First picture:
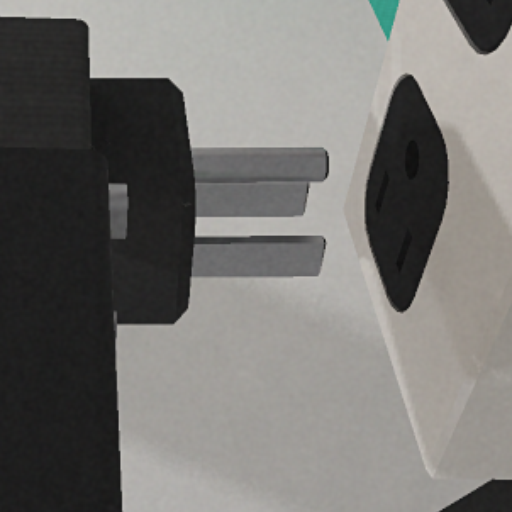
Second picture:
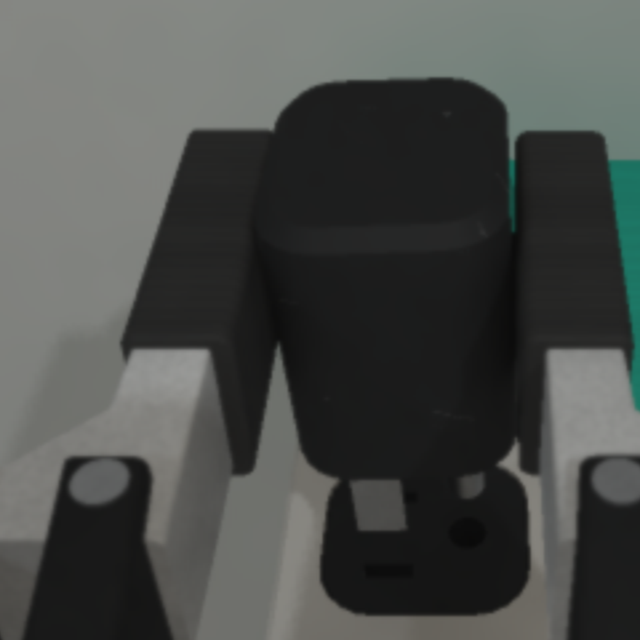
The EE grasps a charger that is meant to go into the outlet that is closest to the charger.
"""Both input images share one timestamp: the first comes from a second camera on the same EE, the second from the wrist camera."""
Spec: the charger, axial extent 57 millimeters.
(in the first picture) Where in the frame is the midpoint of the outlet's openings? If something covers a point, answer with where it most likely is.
(401, 193)

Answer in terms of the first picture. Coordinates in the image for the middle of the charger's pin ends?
(319, 197)

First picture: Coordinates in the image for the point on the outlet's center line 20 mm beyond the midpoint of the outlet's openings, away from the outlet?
(260, 189)

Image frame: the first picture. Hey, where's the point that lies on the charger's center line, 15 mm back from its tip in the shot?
(211, 198)

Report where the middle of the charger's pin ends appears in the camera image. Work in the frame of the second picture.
(423, 488)

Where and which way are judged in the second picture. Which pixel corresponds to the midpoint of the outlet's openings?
(426, 532)

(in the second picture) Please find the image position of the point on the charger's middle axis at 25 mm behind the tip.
(409, 358)

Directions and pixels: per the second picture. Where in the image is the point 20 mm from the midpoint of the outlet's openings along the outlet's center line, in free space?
(423, 440)

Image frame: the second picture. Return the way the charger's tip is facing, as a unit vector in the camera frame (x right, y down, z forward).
[0.03, 0.77, 0.63]

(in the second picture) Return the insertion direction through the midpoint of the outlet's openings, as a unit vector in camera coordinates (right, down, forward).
[-0.02, 0.77, 0.64]

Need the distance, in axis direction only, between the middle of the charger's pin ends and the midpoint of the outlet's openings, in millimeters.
11.9

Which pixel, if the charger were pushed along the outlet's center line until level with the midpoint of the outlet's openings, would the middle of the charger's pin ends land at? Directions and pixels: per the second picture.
(425, 541)

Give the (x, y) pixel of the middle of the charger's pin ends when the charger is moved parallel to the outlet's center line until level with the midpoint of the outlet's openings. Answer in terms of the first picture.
(403, 200)

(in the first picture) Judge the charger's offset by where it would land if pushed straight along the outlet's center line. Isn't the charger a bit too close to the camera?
Yes

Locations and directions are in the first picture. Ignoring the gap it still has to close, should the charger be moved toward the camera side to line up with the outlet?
No

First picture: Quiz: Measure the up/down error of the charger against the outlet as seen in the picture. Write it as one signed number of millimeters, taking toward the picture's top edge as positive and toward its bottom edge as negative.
-1.0 mm

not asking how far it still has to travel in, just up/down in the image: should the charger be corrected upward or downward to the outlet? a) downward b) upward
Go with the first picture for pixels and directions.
b

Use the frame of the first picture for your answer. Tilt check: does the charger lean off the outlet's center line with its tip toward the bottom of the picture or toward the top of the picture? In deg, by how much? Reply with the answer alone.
2° up

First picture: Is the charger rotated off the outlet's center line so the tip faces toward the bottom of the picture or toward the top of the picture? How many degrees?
2° up

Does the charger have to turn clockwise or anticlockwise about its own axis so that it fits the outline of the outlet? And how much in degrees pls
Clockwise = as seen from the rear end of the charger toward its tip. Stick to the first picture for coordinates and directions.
0°

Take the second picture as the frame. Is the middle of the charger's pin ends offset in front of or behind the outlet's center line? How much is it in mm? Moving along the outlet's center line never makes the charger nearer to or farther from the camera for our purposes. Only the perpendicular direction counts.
1.5 mm in front

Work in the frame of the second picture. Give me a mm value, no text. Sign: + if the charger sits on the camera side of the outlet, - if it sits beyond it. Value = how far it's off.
1.5

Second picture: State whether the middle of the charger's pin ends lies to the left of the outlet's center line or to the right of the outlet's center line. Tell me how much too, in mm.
0.2 mm left
